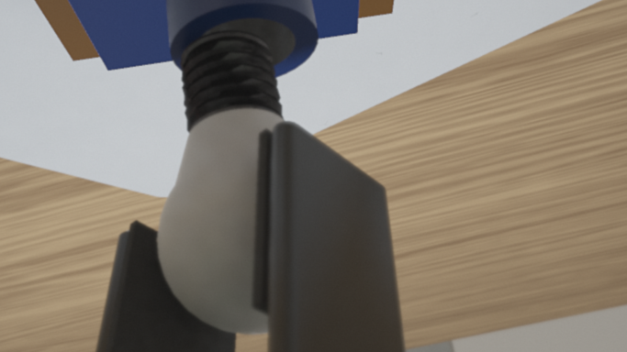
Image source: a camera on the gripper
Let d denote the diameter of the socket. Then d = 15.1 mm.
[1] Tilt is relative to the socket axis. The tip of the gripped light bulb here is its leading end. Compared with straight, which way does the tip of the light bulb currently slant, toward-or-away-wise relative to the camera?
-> Away from the camera
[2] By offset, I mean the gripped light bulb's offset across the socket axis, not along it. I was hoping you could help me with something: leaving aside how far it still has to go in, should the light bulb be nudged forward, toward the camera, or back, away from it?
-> forward
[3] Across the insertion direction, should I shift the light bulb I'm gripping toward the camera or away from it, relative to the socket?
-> I should shift it toward the camera.
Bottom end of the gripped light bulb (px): [225, 57]
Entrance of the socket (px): [245, 47]
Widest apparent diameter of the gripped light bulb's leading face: 90 px
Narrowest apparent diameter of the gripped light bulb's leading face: 54 px
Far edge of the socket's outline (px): [248, 73]
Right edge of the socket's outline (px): [295, 41]
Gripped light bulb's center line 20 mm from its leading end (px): [243, 173]
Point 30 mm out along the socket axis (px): [272, 239]
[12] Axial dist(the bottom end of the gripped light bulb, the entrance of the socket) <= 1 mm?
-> Yes
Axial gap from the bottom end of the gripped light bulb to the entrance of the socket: 0.7 mm
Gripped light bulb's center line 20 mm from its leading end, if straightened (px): [241, 179]
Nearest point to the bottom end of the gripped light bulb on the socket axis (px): [246, 51]
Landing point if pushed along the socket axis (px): [225, 53]
